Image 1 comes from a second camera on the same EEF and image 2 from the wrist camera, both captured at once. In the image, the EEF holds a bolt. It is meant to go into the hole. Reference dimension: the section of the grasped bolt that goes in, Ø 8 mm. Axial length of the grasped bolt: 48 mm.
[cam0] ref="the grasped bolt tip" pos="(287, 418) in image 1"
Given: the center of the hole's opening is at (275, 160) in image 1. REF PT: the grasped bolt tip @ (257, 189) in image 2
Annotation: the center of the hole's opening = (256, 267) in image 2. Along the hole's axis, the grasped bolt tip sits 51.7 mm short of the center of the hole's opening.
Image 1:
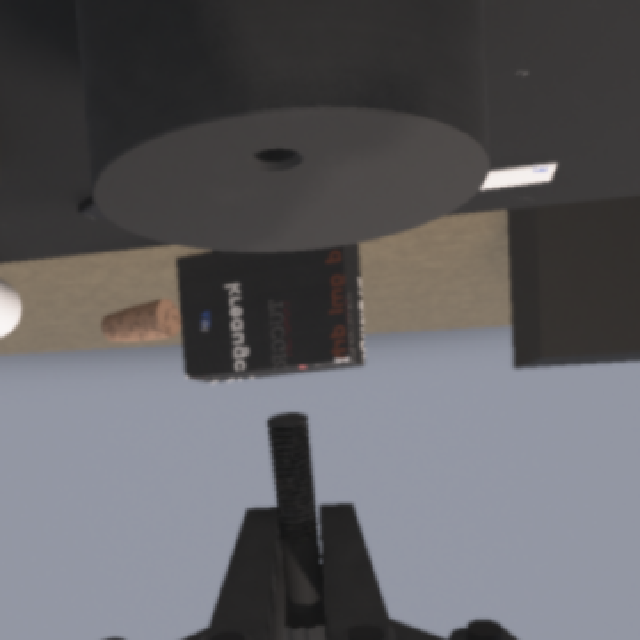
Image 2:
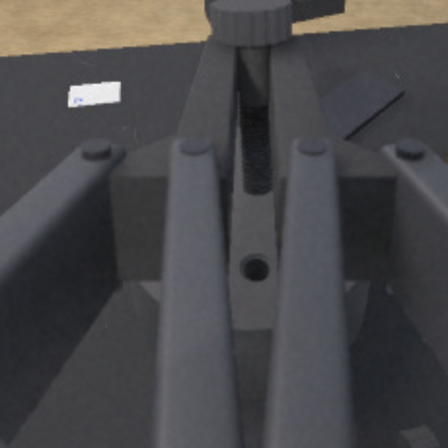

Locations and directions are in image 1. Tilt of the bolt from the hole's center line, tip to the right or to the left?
Left
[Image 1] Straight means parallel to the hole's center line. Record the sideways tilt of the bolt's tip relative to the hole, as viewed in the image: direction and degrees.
Left, 2°
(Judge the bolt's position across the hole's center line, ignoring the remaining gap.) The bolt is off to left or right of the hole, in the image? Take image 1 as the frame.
Left
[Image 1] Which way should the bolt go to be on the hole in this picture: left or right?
right
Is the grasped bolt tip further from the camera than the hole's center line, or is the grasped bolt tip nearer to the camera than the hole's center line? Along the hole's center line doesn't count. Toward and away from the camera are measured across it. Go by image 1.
Nearer
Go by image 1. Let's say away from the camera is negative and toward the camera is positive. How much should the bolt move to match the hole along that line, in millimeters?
-14 mm
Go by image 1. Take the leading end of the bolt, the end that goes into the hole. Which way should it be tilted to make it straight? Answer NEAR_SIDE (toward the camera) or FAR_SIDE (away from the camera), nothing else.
FAR_SIDE
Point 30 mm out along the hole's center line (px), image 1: (285, 314)
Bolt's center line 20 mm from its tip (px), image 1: (297, 515)
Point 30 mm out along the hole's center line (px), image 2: (255, 204)
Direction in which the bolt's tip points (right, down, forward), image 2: [0.04, 0.96, 0.28]
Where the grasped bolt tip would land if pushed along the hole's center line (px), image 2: (259, 306)
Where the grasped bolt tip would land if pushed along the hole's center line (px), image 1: (268, 131)
